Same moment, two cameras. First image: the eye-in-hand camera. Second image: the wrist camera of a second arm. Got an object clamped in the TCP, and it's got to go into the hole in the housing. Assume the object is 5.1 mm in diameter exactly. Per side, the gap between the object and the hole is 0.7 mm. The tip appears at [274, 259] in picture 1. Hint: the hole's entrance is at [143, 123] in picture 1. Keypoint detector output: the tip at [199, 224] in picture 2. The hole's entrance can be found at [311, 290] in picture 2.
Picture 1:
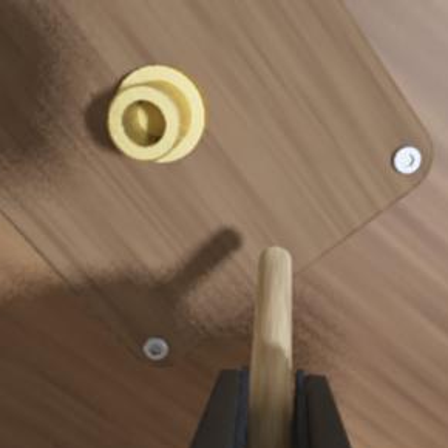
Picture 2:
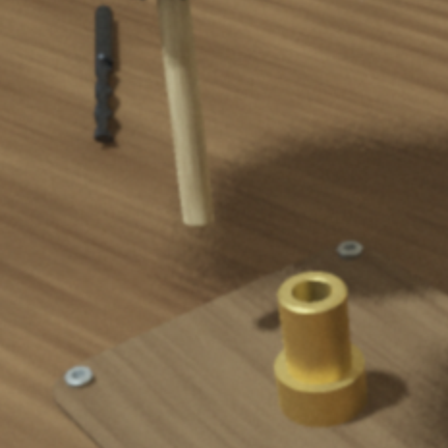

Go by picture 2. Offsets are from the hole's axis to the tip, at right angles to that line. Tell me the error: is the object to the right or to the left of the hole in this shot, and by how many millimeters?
To the left, 16.4 millimeters
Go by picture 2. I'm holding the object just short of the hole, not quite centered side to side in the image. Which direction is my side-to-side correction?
Rightward.
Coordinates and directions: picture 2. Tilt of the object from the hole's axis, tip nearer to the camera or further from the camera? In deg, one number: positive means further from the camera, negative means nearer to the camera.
-13.5
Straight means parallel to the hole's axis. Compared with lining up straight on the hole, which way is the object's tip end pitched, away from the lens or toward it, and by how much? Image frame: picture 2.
Toward the lens, 13.5°
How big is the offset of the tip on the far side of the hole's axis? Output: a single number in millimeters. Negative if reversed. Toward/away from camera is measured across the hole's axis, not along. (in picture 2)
22.4
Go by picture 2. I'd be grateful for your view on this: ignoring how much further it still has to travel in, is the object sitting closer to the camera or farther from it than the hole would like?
farther
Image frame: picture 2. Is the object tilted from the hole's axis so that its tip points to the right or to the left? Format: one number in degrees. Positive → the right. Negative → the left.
-2.4
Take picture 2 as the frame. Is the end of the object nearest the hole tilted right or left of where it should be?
left
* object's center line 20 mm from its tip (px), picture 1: [272, 333]
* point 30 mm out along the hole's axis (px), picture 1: [94, 151]
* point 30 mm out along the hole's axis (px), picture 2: [293, 107]
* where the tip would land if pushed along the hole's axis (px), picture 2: [200, 227]
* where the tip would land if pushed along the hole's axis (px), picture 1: [275, 258]
